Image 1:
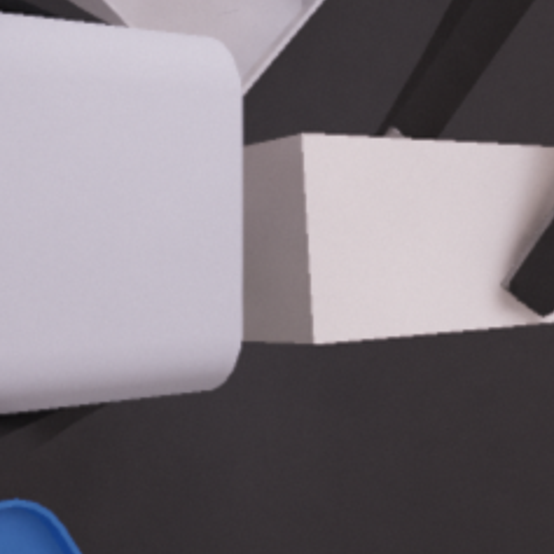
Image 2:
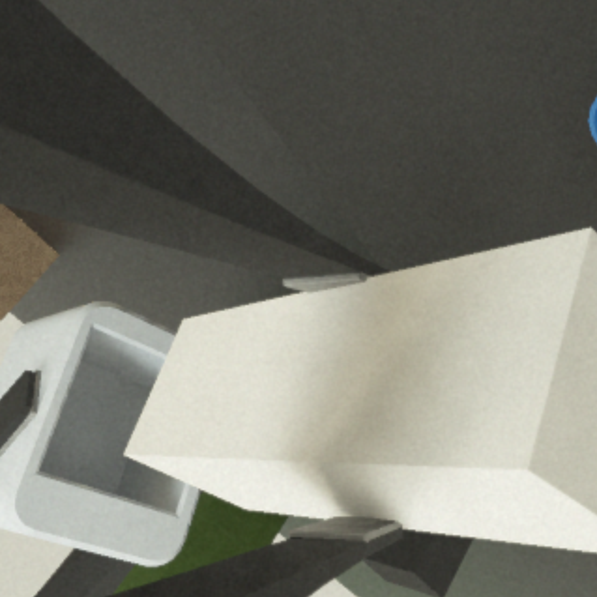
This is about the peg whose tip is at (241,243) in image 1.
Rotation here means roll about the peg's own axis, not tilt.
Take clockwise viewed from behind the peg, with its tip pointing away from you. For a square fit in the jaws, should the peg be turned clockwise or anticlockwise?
anticlockwise
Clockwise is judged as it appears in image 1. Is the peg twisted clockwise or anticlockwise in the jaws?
anticlockwise
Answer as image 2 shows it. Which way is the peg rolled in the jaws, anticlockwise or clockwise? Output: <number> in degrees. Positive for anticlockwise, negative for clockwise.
-26
